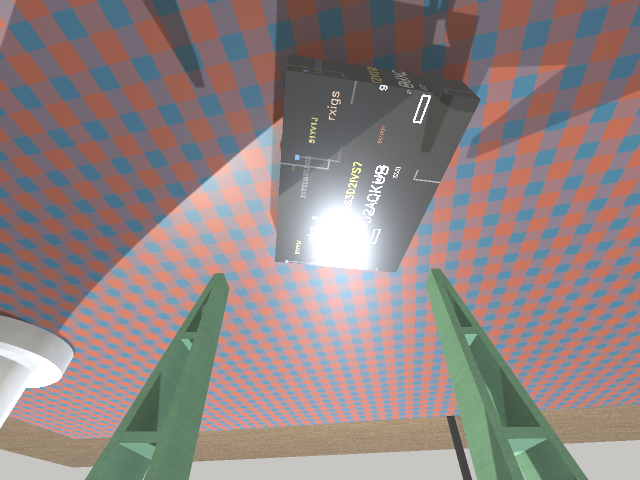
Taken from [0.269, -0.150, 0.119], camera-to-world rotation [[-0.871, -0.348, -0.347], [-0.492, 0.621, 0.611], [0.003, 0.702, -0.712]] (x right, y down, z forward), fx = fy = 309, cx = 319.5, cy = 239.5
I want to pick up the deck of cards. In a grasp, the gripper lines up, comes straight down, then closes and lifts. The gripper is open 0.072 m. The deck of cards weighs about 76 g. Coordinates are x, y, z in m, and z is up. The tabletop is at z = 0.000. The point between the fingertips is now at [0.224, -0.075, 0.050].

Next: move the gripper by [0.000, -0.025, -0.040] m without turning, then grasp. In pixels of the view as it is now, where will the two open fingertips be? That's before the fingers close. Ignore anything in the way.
[266, 169] and [446, 164]

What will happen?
It's held firmly, and lifts cleanly.

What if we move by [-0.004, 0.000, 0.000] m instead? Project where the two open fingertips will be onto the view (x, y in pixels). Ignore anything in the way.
[236, 283] and [435, 279]

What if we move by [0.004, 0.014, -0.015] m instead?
[215, 269] and [387, 265]

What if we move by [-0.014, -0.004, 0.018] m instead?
[261, 331] and [484, 327]

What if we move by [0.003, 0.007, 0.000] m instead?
[213, 288] and [409, 284]
